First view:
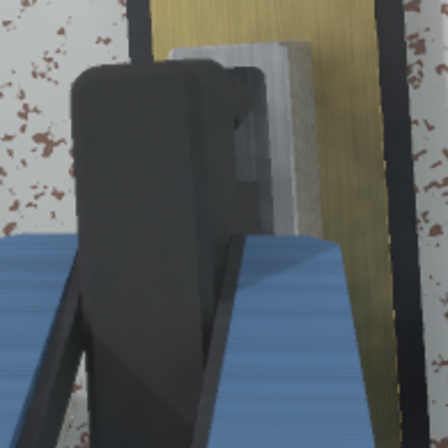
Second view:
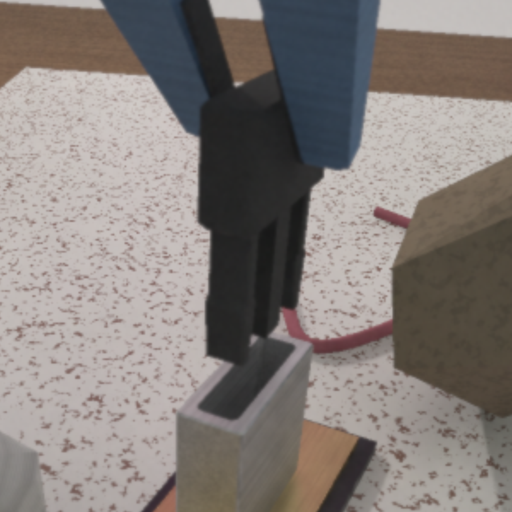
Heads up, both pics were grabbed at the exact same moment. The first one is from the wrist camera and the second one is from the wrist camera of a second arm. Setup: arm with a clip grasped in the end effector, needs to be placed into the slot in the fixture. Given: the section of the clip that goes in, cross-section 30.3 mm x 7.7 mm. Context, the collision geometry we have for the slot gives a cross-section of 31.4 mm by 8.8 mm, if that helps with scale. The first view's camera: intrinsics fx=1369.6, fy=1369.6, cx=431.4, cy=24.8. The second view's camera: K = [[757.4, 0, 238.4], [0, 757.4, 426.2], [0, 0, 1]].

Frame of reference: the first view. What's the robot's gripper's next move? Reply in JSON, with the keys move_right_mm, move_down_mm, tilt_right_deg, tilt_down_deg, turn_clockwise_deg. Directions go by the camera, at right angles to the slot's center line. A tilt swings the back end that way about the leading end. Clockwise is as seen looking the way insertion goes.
{"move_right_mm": -0.2, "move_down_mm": 0.1, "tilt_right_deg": 0, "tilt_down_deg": 0, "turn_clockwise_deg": 0}
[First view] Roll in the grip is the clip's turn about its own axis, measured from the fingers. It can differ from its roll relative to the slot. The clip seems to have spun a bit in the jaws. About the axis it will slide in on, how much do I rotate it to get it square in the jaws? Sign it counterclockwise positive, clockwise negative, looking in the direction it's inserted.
-4°
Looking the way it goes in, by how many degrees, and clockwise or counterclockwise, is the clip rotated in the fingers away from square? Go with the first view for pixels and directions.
It's rotated 4° counterclockwise away from square.
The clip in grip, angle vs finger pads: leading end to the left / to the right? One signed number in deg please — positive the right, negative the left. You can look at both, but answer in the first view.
0
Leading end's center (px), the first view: (224, 208)
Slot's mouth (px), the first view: (236, 197)
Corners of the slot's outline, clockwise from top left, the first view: (191, 69), (264, 65), (280, 326), (207, 330)
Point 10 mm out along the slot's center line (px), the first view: (223, 208)
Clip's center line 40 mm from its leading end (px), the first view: (154, 268)
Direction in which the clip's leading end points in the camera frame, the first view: [0.00, 0.01, 1.00]
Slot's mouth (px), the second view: (249, 374)
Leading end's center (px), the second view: (254, 328)
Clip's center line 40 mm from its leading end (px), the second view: (271, 112)
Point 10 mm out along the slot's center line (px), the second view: (252, 332)
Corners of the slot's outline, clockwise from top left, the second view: (261, 334), (298, 345), (236, 422), (193, 408)
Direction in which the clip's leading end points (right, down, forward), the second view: [-0.06, 0.79, 0.60]
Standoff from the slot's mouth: 10.8 mm
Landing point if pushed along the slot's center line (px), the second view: (250, 374)
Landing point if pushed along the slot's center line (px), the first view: (237, 196)
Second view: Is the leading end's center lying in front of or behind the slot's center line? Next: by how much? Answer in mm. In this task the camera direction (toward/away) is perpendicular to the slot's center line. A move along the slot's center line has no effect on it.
0.0 mm
